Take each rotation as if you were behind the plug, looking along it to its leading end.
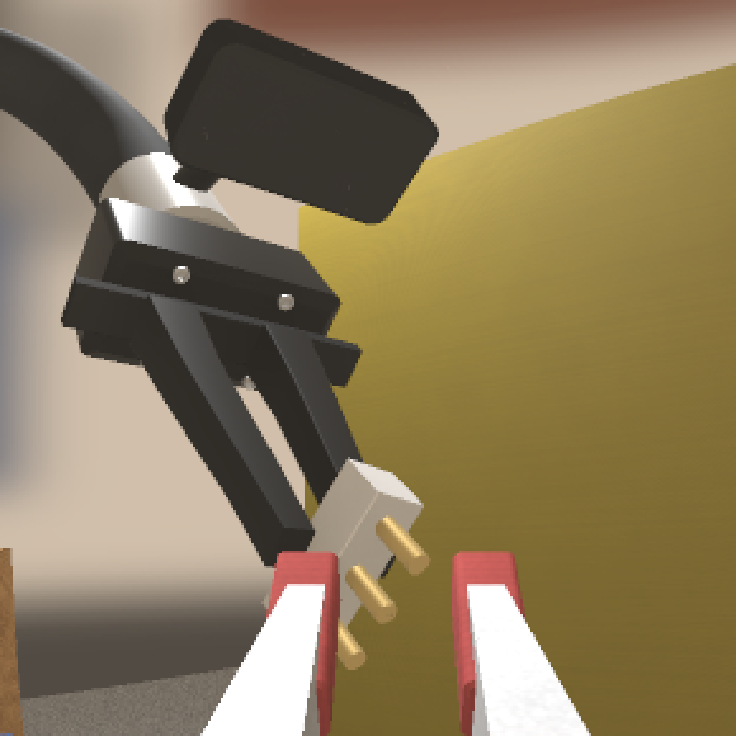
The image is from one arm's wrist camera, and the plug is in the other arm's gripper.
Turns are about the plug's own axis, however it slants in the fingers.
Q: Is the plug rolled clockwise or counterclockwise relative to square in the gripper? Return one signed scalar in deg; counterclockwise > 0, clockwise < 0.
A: 9
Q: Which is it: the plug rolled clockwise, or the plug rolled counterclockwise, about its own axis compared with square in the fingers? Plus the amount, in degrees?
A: 9° counterclockwise
